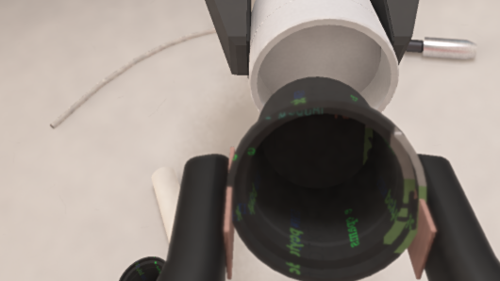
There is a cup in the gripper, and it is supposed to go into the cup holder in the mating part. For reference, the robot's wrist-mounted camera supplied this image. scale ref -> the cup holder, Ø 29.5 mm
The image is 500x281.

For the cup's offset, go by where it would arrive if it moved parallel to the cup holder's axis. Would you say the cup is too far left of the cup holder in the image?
Yes

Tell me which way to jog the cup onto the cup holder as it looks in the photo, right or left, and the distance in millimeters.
Right, 3 millimeters

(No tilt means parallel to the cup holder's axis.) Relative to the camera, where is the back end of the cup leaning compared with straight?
Toward the camera
